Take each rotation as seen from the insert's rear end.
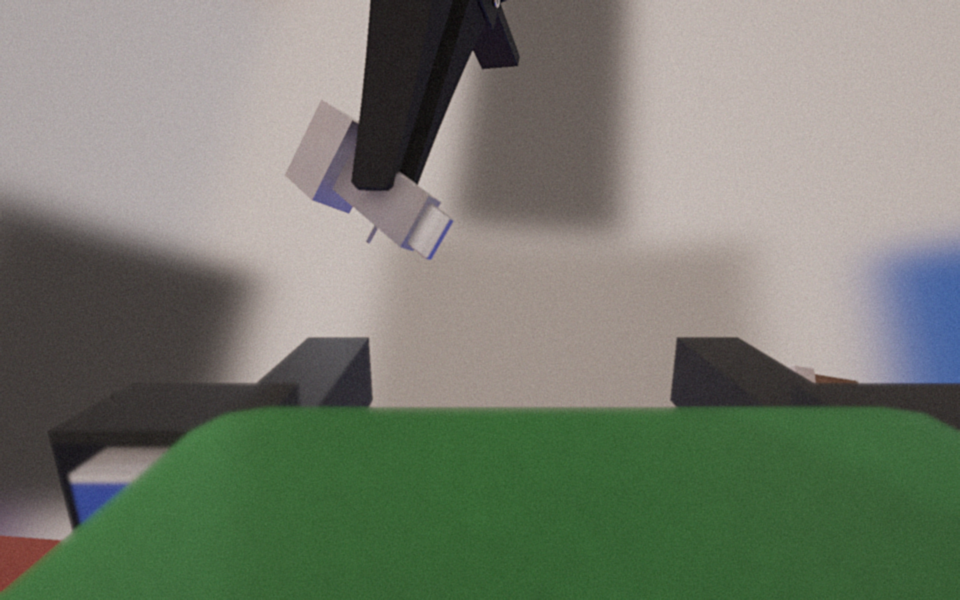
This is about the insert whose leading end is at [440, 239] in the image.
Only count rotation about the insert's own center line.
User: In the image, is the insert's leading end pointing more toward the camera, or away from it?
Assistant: Toward
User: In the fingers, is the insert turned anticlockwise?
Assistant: No
